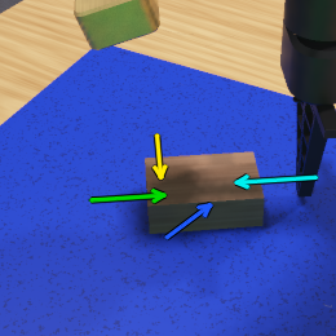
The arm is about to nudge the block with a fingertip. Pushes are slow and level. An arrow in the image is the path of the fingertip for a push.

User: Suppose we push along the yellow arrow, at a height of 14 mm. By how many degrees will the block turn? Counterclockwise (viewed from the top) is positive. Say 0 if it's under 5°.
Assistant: 16
